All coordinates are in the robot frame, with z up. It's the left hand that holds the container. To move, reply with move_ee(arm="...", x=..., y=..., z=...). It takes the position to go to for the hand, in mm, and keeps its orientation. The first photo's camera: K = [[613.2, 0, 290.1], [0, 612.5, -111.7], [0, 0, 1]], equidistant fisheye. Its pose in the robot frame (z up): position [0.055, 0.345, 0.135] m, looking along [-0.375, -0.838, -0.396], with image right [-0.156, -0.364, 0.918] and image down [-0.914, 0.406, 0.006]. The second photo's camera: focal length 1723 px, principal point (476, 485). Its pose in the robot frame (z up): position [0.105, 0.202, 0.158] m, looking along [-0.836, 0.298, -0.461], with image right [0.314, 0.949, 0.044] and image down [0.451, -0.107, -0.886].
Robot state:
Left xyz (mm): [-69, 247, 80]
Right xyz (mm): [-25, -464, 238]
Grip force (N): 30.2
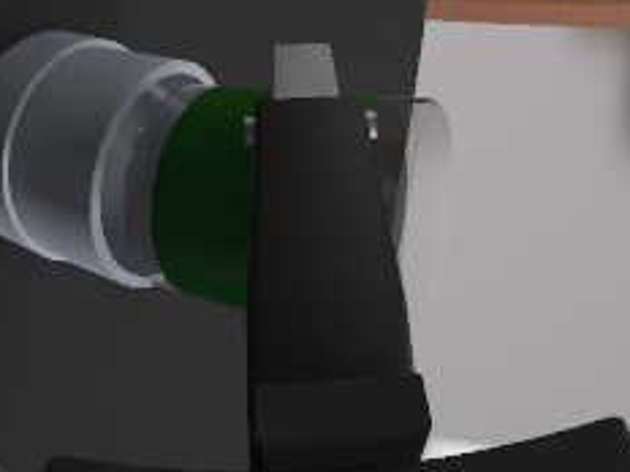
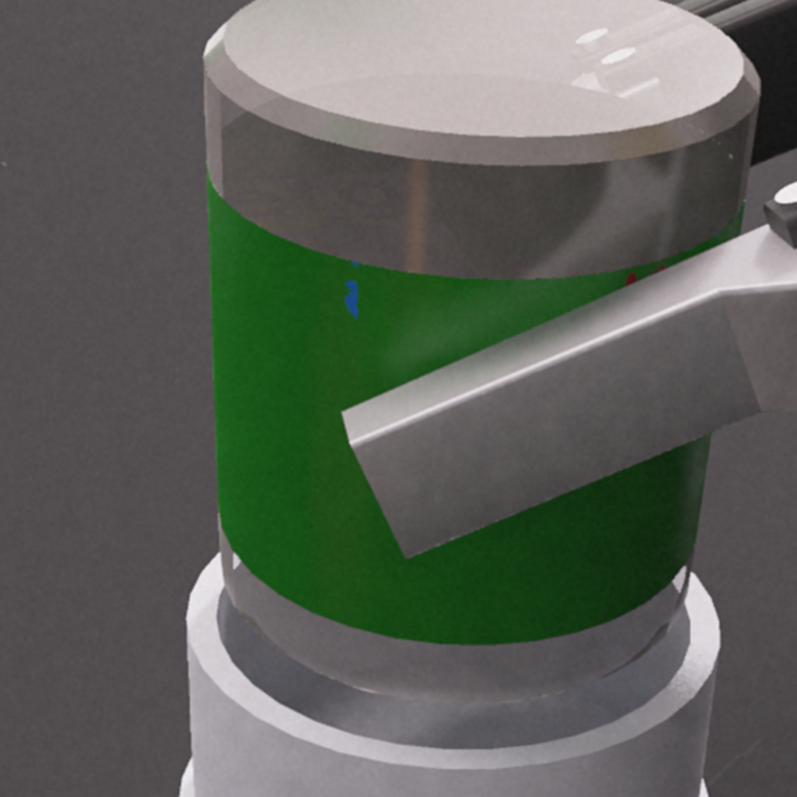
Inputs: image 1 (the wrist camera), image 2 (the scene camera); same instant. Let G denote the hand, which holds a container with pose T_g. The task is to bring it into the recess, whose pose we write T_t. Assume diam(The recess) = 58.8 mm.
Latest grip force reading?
30.2 N
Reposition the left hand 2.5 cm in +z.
move_ee(arm="left", x=-69, y=247, z=105)
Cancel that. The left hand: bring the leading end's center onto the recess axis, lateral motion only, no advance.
move_ee(arm="left", x=-67, y=246, z=80)
